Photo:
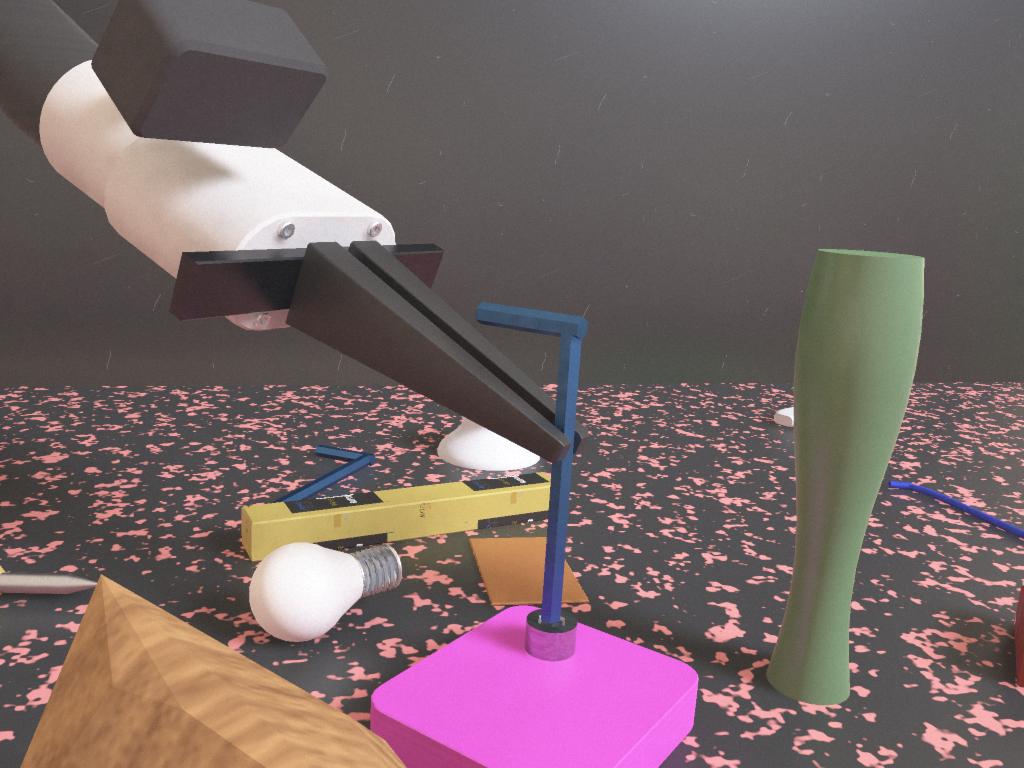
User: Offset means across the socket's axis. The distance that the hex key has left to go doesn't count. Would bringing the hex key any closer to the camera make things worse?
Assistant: Yes
